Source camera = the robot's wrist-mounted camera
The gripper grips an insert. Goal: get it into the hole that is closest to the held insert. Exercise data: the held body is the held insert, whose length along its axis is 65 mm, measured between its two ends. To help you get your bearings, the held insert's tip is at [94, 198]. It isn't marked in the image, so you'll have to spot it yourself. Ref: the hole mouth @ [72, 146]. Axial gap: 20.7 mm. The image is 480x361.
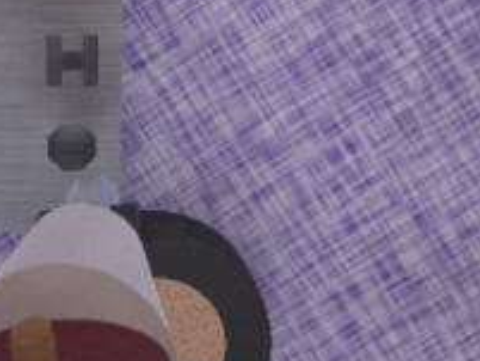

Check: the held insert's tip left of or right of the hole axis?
Right
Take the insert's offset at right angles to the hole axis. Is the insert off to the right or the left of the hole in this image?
The right
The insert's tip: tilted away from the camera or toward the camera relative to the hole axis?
Away
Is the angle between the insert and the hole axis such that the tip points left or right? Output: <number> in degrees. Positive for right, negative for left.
7.0
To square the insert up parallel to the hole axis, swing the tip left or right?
Left
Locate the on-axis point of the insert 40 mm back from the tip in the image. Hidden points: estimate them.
[67, 349]
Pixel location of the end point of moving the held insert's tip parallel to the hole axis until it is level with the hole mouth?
[90, 146]
